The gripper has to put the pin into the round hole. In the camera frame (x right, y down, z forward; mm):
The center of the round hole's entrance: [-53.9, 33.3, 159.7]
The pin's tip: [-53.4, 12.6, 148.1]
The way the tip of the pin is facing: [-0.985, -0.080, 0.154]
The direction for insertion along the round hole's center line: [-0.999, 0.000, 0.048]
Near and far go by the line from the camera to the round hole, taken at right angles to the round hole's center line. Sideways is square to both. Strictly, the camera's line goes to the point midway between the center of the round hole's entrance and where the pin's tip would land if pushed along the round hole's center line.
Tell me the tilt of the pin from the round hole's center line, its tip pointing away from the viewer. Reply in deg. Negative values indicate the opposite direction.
5.4

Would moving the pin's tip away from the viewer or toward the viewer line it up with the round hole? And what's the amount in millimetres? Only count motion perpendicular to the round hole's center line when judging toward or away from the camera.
14.6 mm away

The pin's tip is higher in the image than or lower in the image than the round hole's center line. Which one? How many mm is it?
18.8 mm higher

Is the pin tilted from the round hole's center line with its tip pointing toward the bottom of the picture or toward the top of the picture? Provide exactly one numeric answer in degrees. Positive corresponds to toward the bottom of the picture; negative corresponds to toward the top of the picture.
-5.4
